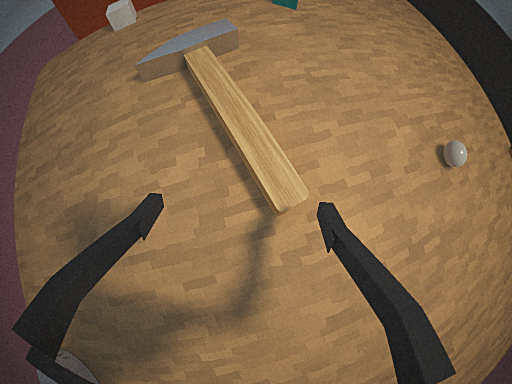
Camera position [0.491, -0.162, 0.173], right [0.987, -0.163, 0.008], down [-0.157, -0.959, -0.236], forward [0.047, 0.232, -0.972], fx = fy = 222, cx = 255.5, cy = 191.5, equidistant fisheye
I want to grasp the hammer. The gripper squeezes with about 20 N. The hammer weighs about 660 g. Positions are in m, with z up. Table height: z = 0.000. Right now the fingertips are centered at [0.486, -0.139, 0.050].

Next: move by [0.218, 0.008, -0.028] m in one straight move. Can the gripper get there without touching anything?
Yes.
